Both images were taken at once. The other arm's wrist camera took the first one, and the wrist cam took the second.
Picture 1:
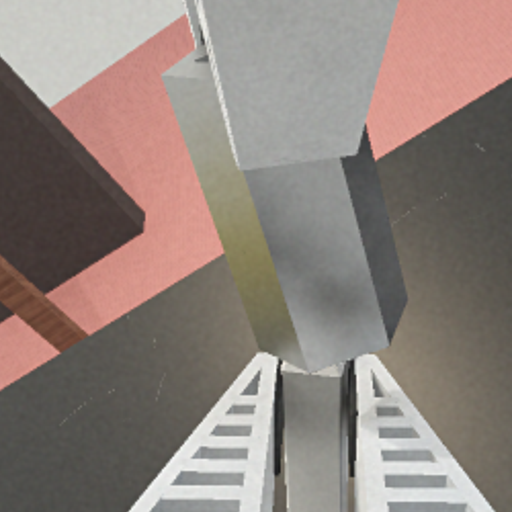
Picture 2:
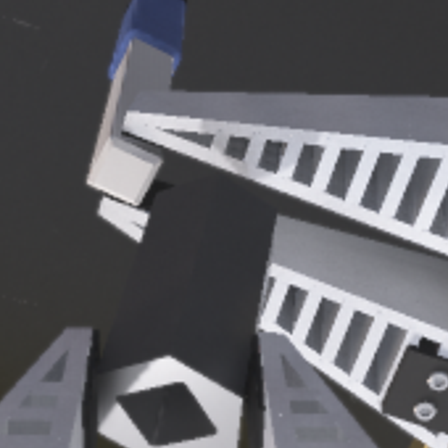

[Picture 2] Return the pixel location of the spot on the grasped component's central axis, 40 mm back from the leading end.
(177, 372)
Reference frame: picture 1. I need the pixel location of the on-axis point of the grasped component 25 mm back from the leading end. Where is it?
(296, 197)
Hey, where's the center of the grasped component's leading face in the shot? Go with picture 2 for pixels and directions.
(215, 227)
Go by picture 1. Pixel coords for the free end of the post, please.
(316, 348)
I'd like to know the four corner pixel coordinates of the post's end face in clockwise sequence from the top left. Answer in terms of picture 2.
(111, 143), (156, 164), (135, 203), (91, 183)
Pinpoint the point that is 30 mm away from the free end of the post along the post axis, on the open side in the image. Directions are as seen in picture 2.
(111, 237)
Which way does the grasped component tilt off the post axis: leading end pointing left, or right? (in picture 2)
right
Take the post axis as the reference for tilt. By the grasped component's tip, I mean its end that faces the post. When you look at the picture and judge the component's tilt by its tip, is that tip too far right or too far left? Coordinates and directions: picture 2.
The tip is too far right.
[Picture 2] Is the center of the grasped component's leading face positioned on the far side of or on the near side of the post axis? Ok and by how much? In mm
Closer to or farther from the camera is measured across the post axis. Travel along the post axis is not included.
0 mm
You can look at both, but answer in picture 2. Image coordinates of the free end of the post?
(123, 174)
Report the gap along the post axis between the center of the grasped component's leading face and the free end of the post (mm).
21 mm
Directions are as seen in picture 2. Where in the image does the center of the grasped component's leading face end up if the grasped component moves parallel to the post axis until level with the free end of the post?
(215, 183)
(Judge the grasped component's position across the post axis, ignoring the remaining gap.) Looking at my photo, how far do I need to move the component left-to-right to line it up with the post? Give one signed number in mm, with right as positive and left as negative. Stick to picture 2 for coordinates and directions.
-20 mm
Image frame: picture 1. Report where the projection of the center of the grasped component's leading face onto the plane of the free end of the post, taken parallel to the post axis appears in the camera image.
(334, 414)
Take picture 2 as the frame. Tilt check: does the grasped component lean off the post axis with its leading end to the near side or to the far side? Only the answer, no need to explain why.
near side
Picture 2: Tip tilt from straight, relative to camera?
13° toward the camera.
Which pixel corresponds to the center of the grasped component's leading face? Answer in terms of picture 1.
(334, 325)
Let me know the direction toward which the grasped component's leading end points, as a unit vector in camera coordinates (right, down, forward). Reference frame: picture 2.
[0.18, -0.62, 0.76]
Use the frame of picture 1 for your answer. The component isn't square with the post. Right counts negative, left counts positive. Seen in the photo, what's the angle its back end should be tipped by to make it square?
-14°
